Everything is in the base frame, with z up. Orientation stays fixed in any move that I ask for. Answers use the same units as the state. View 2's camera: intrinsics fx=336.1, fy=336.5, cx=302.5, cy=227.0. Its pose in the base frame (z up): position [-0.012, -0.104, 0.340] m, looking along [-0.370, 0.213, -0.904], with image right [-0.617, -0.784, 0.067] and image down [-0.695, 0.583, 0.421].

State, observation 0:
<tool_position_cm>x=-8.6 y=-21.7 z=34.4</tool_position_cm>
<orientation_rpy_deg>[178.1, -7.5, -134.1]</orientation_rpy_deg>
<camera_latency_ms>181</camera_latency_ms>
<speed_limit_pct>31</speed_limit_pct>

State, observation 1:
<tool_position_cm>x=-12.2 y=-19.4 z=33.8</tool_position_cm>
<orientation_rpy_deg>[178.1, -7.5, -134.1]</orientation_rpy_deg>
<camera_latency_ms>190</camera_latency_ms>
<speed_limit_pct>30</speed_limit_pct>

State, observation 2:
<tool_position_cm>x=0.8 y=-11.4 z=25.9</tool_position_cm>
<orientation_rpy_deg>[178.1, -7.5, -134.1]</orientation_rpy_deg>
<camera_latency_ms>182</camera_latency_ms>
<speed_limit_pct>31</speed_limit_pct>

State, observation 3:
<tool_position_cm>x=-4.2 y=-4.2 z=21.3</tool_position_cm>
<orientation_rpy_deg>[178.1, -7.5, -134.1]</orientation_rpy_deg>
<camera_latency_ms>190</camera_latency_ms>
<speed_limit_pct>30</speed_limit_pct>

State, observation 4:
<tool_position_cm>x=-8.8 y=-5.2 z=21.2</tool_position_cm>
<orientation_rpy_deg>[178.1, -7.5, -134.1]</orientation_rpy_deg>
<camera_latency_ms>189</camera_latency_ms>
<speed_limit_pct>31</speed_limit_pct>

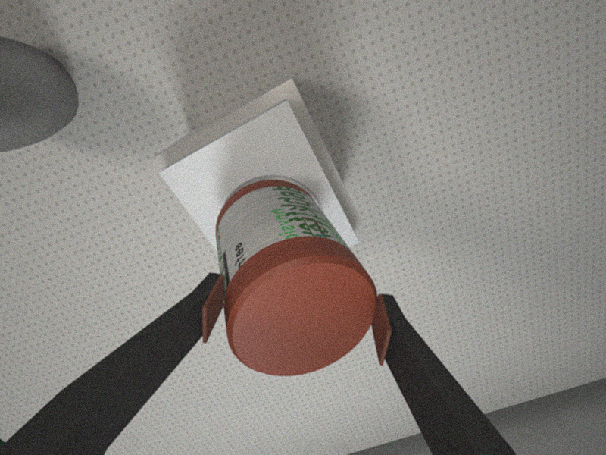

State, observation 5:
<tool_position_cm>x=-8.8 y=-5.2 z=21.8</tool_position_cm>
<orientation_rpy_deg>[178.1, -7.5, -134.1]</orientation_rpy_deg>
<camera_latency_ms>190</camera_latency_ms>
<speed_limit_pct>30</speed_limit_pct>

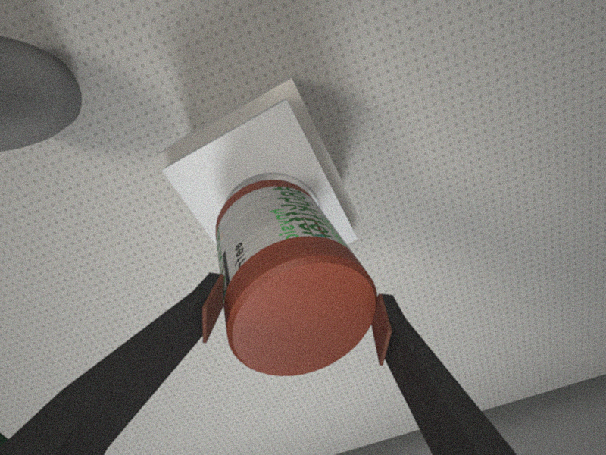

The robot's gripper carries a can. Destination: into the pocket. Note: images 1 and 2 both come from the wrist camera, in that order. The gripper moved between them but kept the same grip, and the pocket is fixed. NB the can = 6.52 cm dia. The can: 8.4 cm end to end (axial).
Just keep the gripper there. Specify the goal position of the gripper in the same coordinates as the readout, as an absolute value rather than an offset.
x=-8.8 y=-5.2 z=21.8
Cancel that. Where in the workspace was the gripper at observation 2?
x=0.8 y=-11.4 z=25.9
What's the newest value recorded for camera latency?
190 ms
